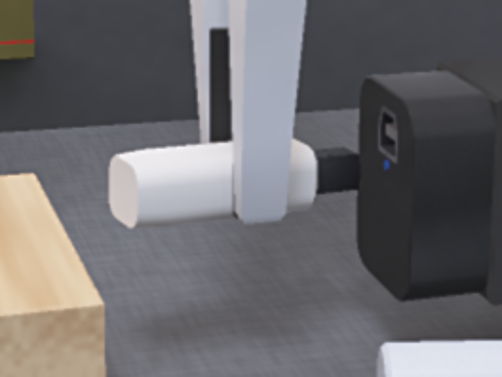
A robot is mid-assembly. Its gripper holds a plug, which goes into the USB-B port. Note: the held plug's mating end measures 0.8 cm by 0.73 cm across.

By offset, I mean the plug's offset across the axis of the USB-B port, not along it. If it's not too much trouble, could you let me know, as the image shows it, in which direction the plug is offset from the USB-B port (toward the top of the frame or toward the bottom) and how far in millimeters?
Toward the bottom of the frame, 6.3 mm
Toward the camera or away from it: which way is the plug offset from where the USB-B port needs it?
Away
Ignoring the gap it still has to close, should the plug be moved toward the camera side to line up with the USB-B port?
Yes
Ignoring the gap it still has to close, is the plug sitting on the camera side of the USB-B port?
No
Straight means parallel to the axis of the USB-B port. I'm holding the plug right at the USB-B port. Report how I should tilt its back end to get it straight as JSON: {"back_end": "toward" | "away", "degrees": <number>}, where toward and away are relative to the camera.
{"back_end": "away", "degrees": 11}
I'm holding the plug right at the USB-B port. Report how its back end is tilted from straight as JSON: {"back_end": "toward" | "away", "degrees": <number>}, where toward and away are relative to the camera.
{"back_end": "toward", "degrees": 11}
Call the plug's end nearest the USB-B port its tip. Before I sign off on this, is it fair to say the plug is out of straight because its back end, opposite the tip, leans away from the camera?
No
